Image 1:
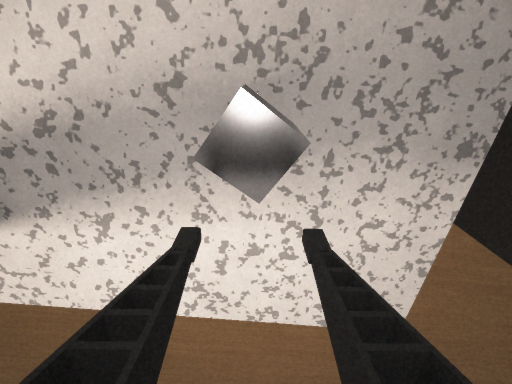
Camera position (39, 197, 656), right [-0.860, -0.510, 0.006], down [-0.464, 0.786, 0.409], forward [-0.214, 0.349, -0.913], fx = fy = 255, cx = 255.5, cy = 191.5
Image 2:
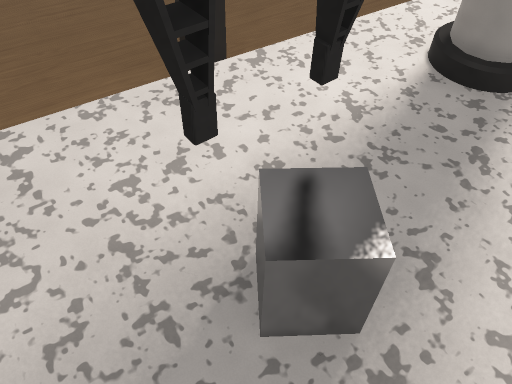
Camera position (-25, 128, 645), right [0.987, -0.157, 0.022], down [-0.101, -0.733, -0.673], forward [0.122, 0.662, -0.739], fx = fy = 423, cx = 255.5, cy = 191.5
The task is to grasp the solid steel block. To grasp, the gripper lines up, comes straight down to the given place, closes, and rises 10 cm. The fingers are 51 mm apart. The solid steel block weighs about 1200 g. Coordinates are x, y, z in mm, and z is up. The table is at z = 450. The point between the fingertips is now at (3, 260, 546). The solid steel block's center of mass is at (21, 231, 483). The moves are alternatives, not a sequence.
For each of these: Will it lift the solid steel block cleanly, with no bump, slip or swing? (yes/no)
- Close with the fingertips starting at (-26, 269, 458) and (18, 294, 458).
no
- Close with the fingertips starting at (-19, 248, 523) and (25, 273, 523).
no
